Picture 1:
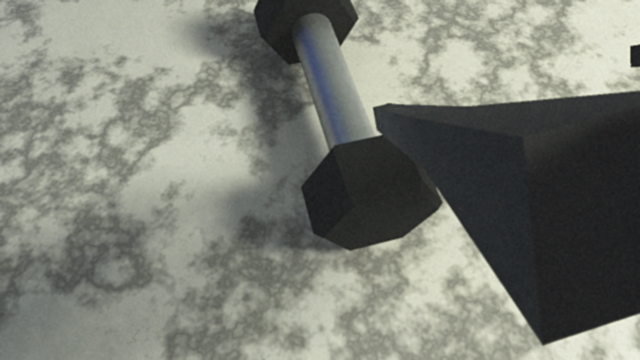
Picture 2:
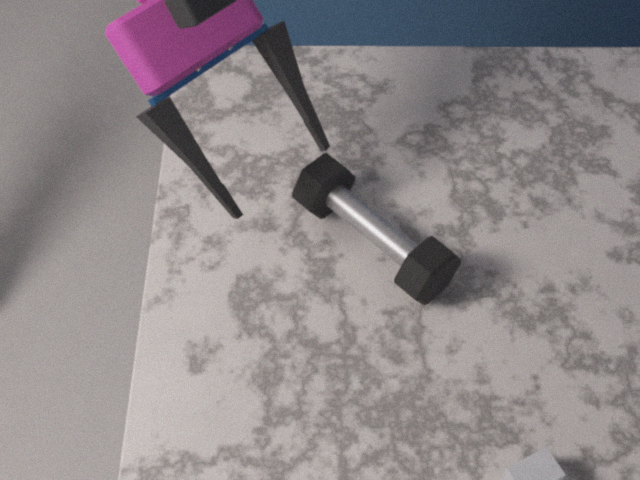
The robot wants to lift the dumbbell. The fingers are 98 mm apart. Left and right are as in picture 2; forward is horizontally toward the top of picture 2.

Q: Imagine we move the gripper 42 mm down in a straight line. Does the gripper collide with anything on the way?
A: Yes
